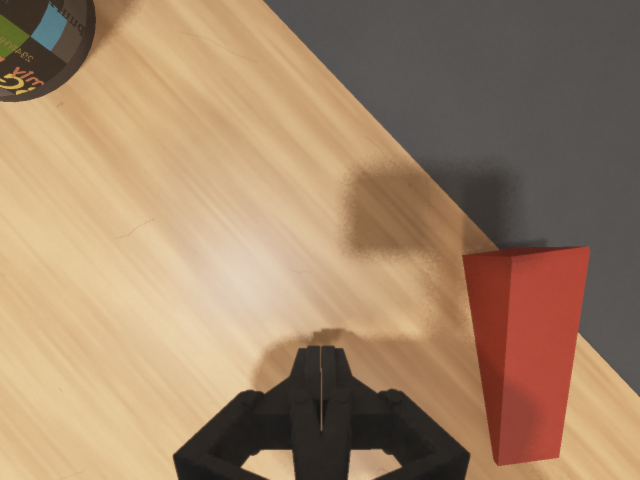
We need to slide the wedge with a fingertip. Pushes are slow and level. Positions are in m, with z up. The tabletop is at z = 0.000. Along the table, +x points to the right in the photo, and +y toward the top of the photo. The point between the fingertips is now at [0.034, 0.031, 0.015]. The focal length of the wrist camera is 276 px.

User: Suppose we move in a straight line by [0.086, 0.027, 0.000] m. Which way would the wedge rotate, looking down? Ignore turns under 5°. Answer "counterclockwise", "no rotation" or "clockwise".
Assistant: clockwise

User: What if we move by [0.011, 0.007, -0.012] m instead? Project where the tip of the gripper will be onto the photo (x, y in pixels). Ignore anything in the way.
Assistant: [345, 334]

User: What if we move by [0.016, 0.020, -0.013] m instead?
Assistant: [357, 304]

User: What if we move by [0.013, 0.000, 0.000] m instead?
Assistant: [354, 363]

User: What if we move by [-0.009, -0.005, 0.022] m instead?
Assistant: [292, 411]

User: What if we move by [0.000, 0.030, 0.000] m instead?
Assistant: [320, 285]
